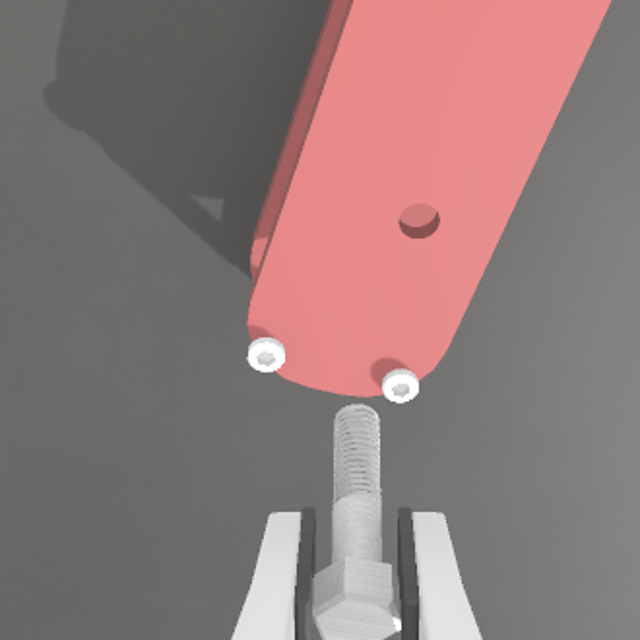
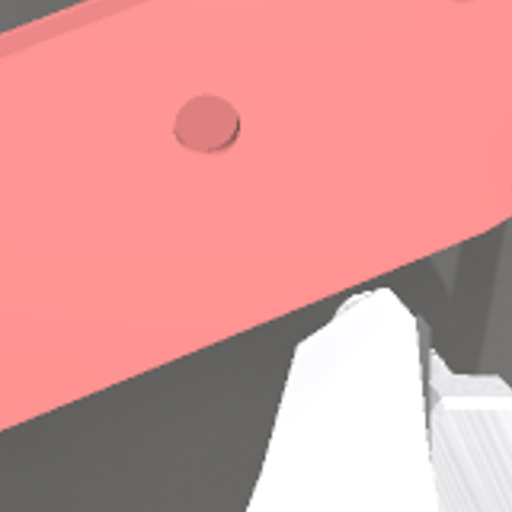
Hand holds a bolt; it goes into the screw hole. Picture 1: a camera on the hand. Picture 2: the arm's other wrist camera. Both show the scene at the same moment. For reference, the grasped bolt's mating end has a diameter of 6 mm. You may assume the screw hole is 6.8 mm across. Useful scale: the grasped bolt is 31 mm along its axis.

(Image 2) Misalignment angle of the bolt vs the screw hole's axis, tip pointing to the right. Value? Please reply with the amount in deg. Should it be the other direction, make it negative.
-5.8
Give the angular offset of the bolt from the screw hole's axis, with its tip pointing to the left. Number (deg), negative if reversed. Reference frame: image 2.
5.8
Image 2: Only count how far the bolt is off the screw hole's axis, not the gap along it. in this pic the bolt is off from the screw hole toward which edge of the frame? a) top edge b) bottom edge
b
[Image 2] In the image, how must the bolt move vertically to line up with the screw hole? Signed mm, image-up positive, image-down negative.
+7.5 mm
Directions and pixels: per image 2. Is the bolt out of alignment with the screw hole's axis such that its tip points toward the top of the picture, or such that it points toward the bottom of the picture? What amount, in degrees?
0.7° down
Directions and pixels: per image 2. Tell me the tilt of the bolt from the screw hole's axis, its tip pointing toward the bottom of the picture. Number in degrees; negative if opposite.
0.7
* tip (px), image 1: (356, 418)
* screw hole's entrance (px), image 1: (419, 221)
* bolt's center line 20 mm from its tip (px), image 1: (357, 540)
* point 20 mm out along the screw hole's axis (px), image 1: (432, 289)
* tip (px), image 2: (365, 326)
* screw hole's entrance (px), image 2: (207, 126)
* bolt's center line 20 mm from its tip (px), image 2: (429, 409)
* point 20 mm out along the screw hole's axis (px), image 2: (216, 171)
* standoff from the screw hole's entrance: 4.45 cm
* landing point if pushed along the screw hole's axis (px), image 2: (311, 192)
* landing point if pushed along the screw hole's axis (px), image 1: (342, 242)
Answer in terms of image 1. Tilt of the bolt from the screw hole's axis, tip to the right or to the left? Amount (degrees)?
3.7° right
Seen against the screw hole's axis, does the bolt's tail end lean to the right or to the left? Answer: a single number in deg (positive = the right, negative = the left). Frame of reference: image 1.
-3.7
